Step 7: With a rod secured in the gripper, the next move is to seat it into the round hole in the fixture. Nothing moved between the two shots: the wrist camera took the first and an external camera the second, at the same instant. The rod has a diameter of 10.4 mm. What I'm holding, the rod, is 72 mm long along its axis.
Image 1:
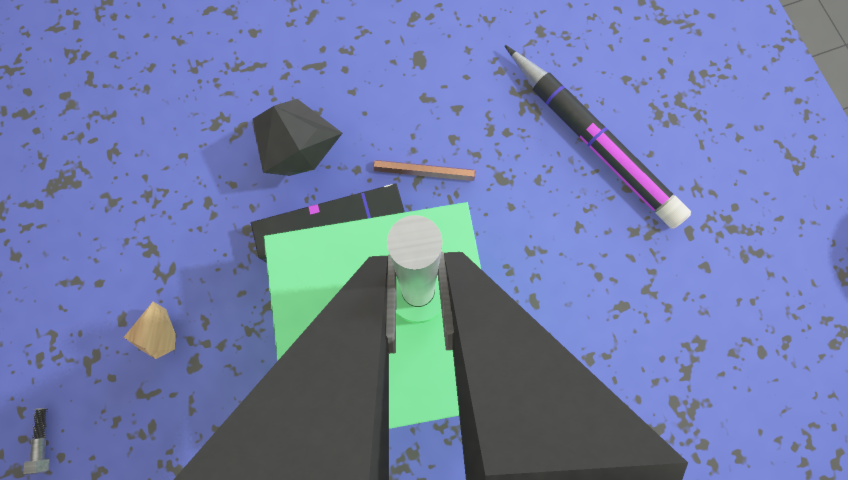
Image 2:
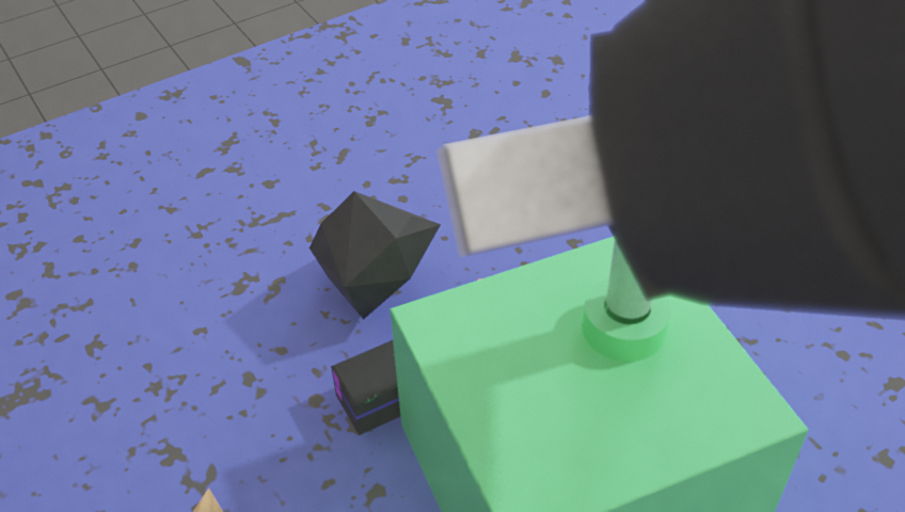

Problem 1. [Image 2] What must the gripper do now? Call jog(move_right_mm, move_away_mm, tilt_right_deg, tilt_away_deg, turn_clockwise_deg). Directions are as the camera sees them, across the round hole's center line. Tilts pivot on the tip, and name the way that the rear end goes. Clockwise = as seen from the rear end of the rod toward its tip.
jog(-0.1, 0.1, 0, 0, 0)
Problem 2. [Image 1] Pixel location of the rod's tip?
[418, 289]
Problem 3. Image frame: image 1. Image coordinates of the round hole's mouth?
[418, 290]
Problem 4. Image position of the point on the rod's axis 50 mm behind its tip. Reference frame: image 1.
[416, 262]
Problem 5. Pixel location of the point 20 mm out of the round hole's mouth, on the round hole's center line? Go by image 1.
[417, 281]
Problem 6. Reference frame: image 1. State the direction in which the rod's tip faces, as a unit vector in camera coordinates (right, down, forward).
[-0.01, 0.22, 0.98]
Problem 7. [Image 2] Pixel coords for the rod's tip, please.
[628, 301]
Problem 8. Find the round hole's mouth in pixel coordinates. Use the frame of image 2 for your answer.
[627, 306]
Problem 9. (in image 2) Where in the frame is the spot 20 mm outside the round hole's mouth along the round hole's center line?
[637, 246]
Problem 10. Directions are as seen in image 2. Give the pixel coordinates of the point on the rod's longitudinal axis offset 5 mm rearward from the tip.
[631, 286]
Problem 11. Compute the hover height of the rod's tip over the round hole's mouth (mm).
2.2 mm
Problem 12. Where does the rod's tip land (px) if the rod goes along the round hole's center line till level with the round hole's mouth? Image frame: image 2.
[627, 307]
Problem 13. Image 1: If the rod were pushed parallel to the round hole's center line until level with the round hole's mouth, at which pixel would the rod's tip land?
[418, 290]
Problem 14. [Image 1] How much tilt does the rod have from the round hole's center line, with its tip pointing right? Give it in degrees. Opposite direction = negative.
0
